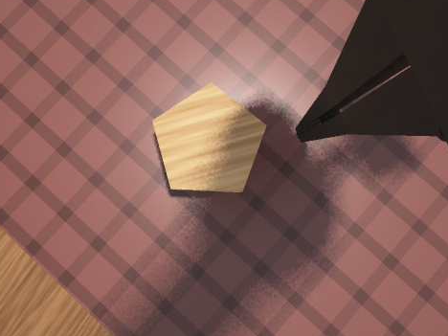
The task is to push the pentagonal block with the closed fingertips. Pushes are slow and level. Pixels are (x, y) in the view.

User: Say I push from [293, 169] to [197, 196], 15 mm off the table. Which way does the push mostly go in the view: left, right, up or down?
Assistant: left

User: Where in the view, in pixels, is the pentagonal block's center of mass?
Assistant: [208, 144]

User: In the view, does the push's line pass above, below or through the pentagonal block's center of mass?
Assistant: Below it

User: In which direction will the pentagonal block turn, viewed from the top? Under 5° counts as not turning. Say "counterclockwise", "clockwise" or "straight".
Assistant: clockwise
